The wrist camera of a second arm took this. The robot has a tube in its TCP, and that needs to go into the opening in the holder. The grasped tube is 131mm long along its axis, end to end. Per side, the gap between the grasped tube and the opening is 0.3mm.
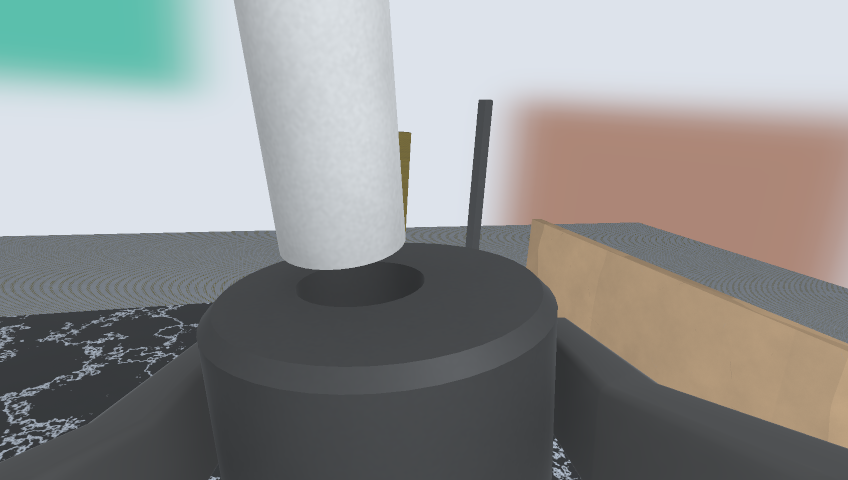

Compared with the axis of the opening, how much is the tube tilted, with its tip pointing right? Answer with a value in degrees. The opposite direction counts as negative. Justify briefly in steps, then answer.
Tip at [343, 241]
30 mm back along its center line: [319, 46]
If it were straight, that would be at [327, 47]
The difference has a component of 7.1 px left
At about 7.0 px/mm, that's 7.1 / 7.0 = 1.0 mm
Its tail end leans asin(1.0 / 30) = 2° that way, so its tip points right
Answer: 2
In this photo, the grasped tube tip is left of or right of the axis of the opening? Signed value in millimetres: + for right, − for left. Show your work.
Tip at [343, 241], opening at [360, 281]
Gap along the axis ≈ 6.5 mm
Pushed straight in, it lands at [346, 278]
Its miss has a component of 13.9 px left
Scale that way ≈ 6.06 px/mm
Offset = 13.9 / 6.06 = 2.3 mm
Answer: -2.3
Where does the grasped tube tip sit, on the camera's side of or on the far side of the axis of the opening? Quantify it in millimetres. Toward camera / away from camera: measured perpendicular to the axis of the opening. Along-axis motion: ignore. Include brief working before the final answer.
Tip at [343, 241], opening at [360, 281]
Gap along the axis ≈ 6.5 mm
Pushed straight in, it lands at [346, 278]
Its miss has a component of 4.2 px away from the camera
Scale that way ≈ 1.99 px/mm
Offset = 4.2 / 1.99 = 2.1 mm
Answer: Far side, 2.1 mm
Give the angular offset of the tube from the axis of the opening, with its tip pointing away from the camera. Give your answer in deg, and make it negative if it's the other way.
8
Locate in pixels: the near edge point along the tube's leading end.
[345, 268]
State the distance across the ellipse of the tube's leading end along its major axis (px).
126 px
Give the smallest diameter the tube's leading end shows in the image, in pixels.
48 px
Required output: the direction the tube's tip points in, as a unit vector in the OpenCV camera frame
[0.05, 0.92, 0.40]
